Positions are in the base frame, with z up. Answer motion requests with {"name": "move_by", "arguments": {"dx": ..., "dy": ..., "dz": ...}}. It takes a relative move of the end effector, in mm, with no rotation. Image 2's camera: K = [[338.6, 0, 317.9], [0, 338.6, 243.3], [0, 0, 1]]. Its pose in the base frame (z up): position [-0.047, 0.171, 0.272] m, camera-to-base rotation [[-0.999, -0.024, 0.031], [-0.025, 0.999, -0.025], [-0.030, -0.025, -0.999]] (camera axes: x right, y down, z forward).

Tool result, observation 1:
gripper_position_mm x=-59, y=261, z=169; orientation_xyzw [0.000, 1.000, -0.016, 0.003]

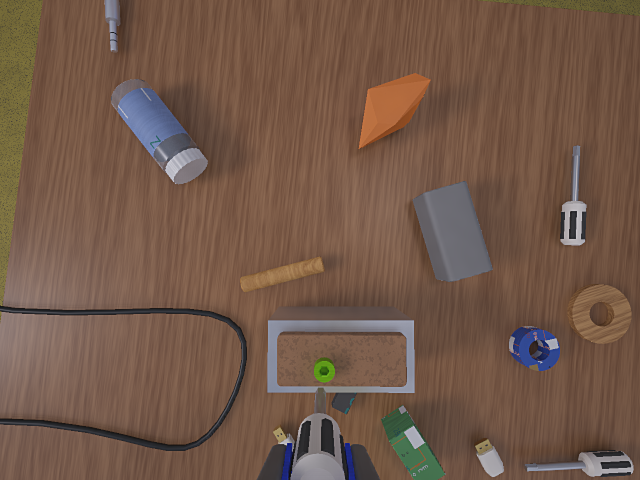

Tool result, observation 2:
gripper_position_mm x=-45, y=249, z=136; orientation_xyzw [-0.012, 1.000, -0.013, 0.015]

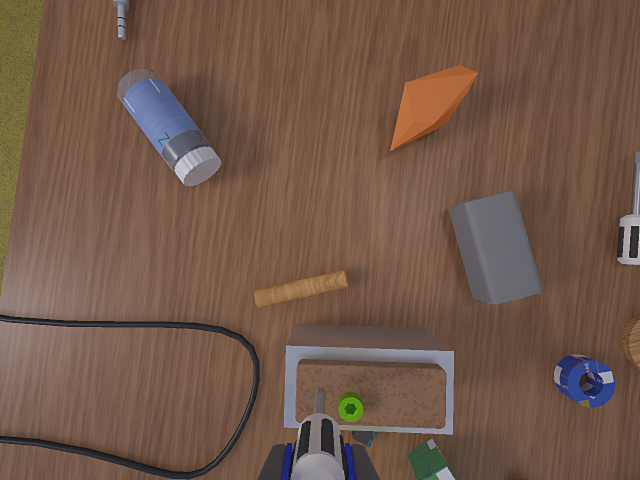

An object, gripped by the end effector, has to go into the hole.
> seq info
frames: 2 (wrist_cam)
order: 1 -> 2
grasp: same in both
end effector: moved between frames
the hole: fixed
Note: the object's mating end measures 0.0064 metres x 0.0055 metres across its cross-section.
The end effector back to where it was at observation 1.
{"name": "move_by", "arguments": {"dx": -14, "dy": 12, "dz": 33}}
